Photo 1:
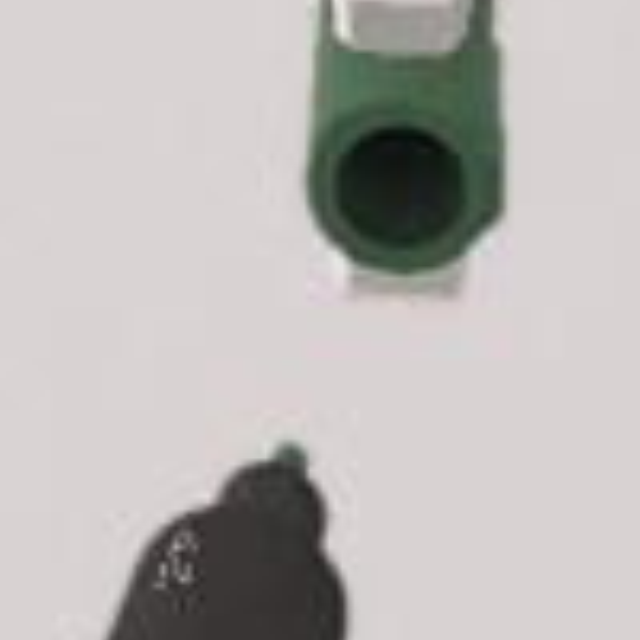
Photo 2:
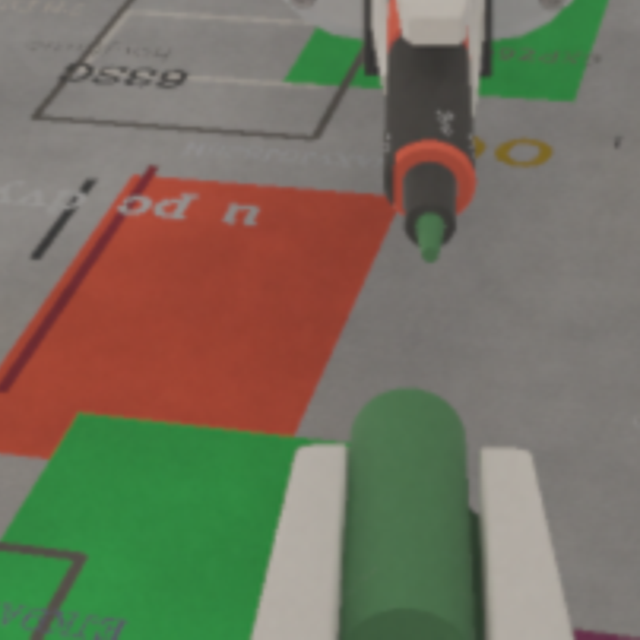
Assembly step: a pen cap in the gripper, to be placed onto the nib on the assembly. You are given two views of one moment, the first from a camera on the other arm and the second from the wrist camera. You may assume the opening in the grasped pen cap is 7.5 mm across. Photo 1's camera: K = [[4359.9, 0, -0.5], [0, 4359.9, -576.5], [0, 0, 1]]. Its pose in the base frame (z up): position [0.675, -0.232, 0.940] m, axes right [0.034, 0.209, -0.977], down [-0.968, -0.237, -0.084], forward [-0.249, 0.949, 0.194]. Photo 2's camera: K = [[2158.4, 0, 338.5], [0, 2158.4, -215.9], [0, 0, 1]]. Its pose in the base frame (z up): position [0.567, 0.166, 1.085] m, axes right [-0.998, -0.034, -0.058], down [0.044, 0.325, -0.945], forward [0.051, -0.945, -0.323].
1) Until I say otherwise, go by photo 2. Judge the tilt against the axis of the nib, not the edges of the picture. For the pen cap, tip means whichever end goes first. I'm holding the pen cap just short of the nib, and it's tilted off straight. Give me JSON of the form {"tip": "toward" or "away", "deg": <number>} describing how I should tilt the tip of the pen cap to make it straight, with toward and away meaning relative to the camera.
{"tip": "toward", "deg": 7}
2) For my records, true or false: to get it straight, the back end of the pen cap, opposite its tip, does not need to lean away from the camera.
False
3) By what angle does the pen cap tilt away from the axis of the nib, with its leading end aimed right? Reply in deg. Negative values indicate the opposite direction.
0
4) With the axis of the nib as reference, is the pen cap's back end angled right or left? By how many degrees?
0°
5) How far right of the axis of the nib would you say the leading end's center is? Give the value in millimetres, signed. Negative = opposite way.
-2
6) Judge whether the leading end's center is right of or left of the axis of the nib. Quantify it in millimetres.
2 mm left
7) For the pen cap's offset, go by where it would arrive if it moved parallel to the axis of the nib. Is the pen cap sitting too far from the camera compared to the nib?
Yes
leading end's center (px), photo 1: (400, 187)
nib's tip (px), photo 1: (290, 459)
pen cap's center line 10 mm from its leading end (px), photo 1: (402, 117)
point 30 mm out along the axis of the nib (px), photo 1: (375, 215)
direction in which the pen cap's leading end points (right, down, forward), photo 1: [-0.10, 0.24, -0.97]
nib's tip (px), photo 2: (430, 255)
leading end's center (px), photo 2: (408, 439)
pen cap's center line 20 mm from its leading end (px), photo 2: (406, 562)
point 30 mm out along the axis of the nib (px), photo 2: (432, 432)
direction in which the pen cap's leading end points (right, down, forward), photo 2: [0.04, -0.22, 0.98]
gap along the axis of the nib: 29 mm
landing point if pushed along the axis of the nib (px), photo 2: (408, 267)
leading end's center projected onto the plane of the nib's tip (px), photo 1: (321, 420)
